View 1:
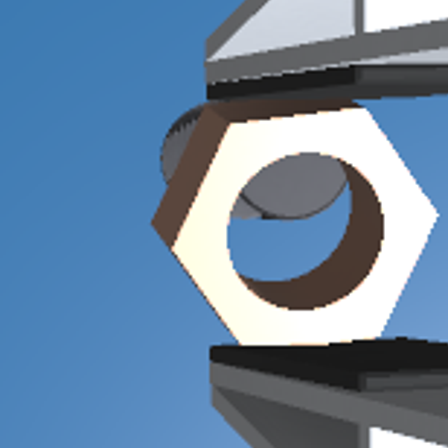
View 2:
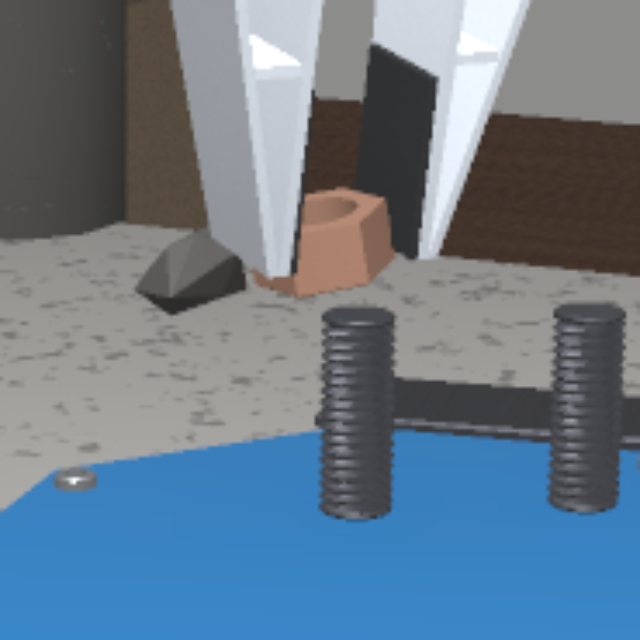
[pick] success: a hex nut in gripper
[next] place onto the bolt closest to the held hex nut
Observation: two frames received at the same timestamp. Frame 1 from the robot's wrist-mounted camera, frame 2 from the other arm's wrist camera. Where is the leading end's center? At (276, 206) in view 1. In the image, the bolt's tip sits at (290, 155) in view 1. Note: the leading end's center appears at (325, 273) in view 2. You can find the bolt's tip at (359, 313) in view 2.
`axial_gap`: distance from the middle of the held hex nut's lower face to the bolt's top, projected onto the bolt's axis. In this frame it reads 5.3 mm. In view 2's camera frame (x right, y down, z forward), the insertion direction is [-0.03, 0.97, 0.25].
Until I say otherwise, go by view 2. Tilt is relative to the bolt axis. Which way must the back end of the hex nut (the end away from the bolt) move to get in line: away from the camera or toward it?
Away from the camera
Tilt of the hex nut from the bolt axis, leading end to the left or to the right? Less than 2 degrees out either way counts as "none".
Right
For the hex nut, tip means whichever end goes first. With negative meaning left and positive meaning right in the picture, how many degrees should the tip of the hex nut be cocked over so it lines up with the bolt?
-10°
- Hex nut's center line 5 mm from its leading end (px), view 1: (293, 221)
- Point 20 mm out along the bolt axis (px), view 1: (366, 150)
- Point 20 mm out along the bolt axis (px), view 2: (361, 162)
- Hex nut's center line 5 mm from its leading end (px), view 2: (319, 237)
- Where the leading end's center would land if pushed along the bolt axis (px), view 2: (325, 312)
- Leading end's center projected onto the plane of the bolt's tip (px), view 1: (259, 205)
